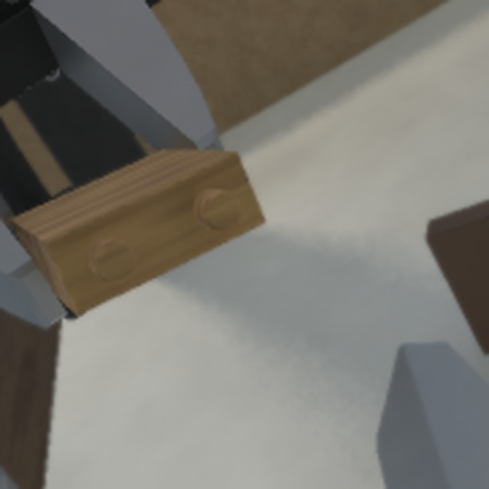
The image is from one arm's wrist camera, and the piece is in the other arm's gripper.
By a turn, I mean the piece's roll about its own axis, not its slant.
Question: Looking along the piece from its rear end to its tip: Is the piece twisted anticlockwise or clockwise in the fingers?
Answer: Anticlockwise
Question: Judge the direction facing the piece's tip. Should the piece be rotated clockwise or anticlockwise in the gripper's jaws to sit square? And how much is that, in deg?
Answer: Anticlockwise, 11°
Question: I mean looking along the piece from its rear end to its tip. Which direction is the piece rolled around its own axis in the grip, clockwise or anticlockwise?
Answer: Anticlockwise
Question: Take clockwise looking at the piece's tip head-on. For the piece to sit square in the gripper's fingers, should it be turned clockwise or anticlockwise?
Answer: Anticlockwise
